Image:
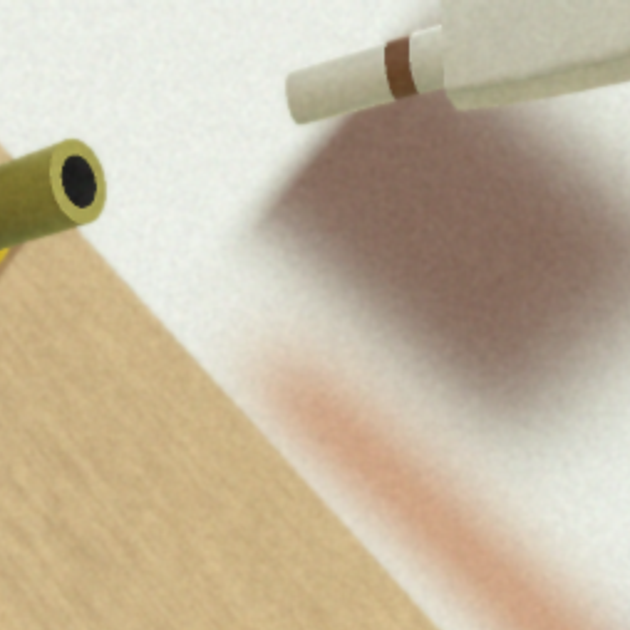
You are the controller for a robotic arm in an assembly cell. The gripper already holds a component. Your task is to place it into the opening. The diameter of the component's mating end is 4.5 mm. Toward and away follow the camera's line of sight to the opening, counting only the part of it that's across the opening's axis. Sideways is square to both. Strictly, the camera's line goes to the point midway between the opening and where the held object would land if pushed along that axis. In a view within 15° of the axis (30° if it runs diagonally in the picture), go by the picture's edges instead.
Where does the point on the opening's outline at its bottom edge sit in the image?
(86, 207)
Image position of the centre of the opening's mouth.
(79, 181)
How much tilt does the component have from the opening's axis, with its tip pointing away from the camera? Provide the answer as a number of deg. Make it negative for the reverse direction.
-13
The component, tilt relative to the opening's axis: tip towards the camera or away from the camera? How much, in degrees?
towards, 13°
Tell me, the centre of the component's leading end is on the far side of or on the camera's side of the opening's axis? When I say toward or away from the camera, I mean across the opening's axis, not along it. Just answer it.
camera's side
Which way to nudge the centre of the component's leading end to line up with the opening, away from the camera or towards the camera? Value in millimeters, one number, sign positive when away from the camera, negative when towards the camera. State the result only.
1.5
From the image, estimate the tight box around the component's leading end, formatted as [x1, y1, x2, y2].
[284, 69, 304, 126]
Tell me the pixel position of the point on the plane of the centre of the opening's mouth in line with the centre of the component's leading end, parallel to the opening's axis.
(67, 176)
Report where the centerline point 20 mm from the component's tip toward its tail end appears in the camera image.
(559, 23)
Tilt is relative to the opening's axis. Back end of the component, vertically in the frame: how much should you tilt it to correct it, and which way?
3°, up
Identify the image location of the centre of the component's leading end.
(294, 98)
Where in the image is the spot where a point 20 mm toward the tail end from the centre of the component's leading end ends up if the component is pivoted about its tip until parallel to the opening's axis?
(540, 14)
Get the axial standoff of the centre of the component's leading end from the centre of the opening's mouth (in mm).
25.4 mm
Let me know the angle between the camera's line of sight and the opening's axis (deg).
51°
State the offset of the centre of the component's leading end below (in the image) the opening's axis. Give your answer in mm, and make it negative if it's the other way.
-0.8
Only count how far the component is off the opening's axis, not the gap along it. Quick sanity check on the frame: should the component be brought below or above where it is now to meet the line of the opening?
Below
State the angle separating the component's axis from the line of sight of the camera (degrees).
72°
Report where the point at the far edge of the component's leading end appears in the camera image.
(302, 95)
